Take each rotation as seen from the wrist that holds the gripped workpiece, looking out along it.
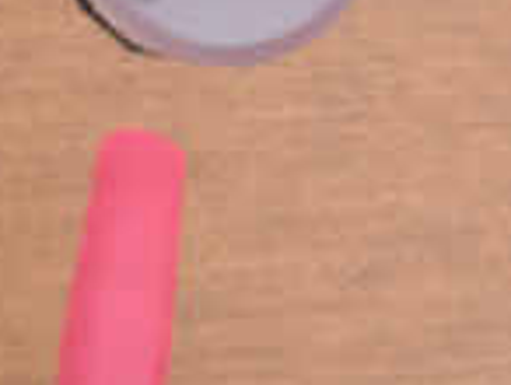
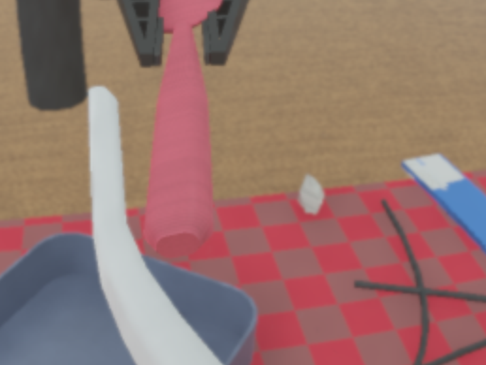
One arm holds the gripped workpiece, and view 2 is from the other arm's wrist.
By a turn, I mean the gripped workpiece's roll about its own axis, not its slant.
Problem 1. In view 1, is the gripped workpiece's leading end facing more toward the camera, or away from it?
Away
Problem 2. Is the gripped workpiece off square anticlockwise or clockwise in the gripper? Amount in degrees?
17° clockwise
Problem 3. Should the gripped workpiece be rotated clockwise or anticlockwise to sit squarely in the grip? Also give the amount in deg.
17° anticlockwise
